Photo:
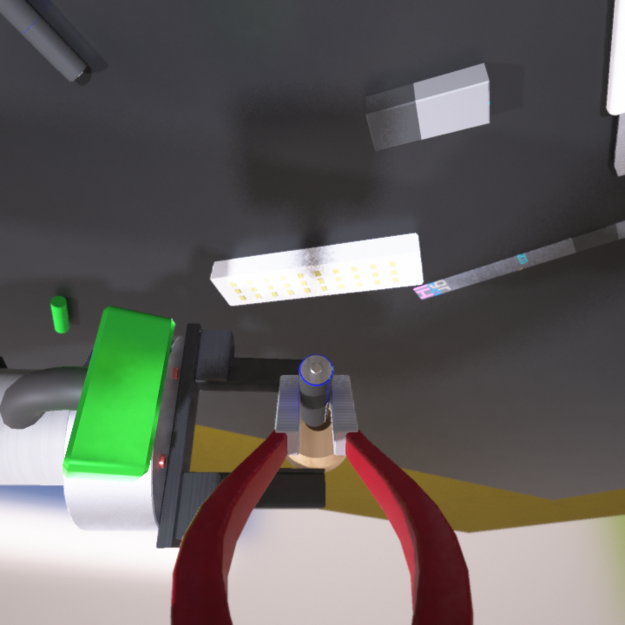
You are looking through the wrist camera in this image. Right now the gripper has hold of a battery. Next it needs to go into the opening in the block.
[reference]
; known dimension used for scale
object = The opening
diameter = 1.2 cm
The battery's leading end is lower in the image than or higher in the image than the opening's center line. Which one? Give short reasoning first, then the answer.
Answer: Tip at x=314, y=413, opening at x=317, y=416
Gap along the axis ≈ 9.4 mm
Pushed straight in, it lands at x=314, y=419
Its miss has a component of 3.3 px down in the image
Scale that way ≈ 2.43 px/mm
Offset = 3.3 / 2.43 = 1.4 mm
Answer: Lower
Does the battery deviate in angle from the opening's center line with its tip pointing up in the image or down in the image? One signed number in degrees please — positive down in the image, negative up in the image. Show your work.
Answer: Tip at x=314, y=413
30 mm back along its center line: x=315, y=385
If it were straight, that would be at x=315, y=389
The difference has a component of 3.7 px up in the image
At about 2.92 px/mm, that's 3.7 / 2.92 = 1.3 mm
Its rear end leans asin(1.3 / 30) = 2° that way, so its tip points down in the image
Answer: 2
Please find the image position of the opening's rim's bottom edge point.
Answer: x=318, y=431
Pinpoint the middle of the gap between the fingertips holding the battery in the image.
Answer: x=314, y=385
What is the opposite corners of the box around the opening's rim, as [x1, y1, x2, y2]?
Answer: [303, 402, 332, 431]
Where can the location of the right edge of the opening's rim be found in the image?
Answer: x=332, y=416
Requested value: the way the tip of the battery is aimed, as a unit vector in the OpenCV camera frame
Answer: [-0.01, 0.50, 0.86]
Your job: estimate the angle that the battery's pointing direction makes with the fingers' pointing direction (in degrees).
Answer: 54°
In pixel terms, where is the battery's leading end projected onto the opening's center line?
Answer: x=318, y=410
